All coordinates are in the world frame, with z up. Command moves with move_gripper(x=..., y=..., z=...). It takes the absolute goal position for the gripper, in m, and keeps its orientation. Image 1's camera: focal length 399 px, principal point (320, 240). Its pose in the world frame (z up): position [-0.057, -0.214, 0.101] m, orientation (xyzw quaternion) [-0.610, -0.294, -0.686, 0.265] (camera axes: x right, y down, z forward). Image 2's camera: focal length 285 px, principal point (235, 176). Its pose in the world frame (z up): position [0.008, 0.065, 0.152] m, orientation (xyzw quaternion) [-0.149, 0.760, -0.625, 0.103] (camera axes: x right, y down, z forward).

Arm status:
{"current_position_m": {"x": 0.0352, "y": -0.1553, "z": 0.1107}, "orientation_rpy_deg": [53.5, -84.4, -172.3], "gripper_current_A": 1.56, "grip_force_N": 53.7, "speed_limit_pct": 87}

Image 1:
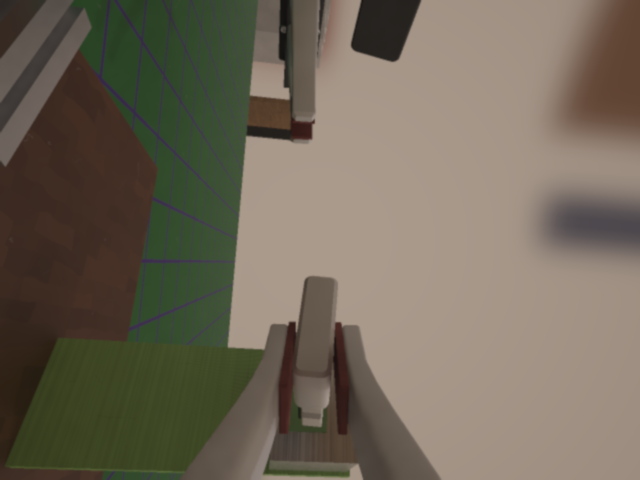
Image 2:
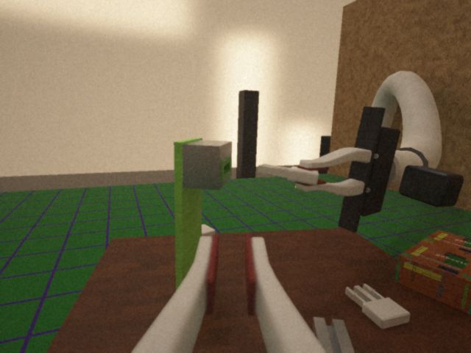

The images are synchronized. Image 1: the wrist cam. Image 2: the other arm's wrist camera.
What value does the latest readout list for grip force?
53.7 N

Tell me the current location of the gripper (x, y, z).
{"x": 0.0352, "y": -0.1553, "z": 0.1107}
